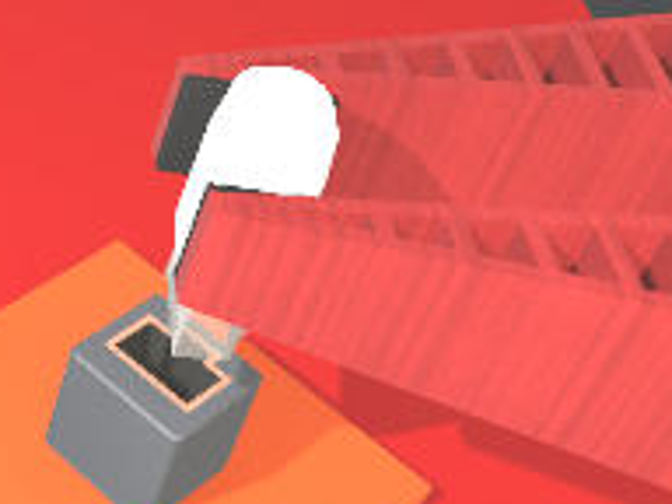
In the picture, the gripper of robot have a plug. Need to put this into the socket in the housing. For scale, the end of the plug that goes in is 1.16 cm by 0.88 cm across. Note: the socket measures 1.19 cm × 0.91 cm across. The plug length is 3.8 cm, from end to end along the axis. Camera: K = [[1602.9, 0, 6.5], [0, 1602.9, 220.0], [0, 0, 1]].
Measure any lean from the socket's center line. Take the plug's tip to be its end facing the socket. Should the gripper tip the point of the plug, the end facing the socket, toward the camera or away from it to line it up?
Toward the camera
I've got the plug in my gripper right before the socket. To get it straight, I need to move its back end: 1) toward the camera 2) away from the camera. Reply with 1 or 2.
2
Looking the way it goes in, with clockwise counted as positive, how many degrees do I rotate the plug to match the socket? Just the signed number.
-43.1
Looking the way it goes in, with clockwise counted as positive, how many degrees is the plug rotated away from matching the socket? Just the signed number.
+43.1
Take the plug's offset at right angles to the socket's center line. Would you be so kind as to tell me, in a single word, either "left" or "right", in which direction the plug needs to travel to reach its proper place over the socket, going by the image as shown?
left
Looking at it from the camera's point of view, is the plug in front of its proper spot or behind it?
front
